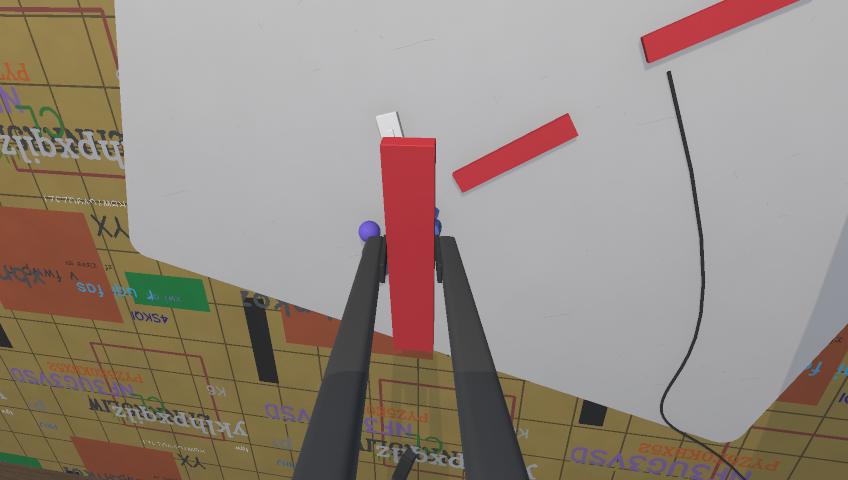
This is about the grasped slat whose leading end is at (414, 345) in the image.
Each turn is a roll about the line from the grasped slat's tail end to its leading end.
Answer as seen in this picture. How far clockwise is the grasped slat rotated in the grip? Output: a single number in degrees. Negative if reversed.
6

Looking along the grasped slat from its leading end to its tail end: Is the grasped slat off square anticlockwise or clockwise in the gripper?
anticlockwise
